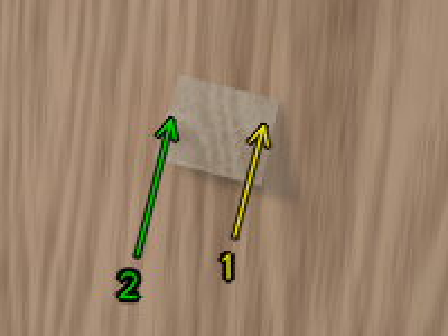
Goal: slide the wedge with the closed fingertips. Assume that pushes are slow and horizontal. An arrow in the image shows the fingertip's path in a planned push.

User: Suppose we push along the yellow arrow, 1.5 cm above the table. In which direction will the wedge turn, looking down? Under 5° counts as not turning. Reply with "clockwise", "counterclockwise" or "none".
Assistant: counterclockwise

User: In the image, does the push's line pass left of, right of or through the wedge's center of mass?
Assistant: Right of it

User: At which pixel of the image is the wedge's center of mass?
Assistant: (216, 139)
